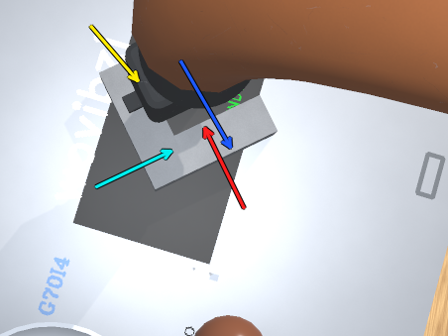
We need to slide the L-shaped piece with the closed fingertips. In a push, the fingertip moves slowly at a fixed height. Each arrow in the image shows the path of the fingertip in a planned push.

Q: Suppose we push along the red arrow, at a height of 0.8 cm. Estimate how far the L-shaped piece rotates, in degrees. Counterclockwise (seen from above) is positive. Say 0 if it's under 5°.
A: 10

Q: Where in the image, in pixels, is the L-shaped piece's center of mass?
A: (178, 129)

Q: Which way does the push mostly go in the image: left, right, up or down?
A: up
